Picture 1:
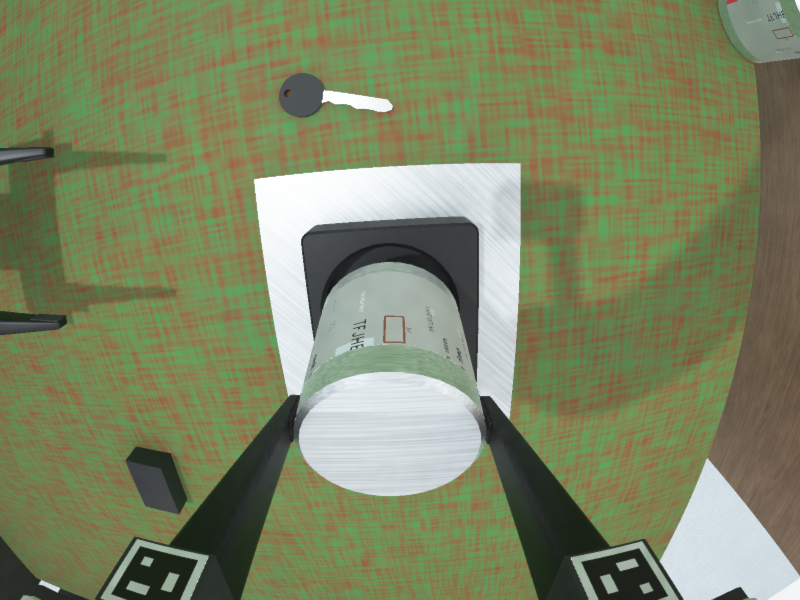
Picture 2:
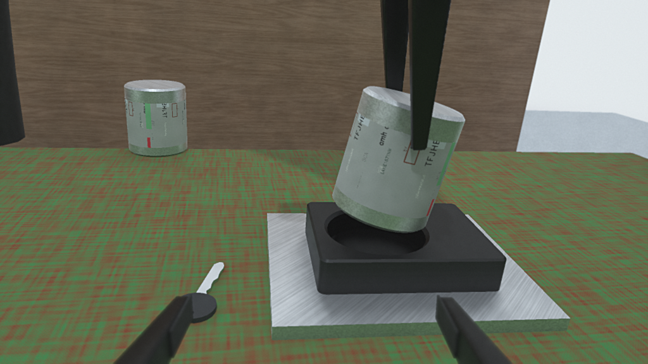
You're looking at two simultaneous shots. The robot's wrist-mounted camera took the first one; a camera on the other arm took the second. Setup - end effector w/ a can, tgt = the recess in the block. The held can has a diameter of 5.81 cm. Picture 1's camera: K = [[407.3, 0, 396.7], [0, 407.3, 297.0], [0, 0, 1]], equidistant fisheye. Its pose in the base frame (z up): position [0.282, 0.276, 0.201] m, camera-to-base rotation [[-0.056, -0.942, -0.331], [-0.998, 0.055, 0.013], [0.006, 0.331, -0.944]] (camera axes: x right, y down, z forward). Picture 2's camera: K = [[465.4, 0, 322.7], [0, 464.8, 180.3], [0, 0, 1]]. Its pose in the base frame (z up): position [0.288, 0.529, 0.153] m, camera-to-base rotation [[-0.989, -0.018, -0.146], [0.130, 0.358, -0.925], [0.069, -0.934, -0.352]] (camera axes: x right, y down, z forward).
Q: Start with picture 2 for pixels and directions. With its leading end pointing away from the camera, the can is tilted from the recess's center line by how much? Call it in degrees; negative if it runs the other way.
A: -3
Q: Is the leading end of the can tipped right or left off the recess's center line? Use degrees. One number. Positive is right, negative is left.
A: -11
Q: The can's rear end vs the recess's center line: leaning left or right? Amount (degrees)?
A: Right, 11°
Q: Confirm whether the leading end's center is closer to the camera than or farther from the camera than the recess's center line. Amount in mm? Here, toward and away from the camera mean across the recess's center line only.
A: Farther, 0.3 mm
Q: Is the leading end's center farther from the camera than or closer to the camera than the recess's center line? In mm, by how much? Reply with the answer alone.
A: Farther, 0.3 mm
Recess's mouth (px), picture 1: [390, 312]
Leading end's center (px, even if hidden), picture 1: [390, 321]
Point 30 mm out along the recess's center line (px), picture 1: [389, 340]
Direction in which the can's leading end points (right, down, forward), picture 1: [-0.01, -0.51, 0.86]
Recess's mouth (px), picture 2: [376, 228]
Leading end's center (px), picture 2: [378, 210]
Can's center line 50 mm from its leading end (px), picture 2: [404, 131]
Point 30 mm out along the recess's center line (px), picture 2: [382, 182]
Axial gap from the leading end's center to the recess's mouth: 12.0 mm
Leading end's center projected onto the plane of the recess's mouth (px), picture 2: [375, 228]
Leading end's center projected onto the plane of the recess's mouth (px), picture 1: [390, 311]
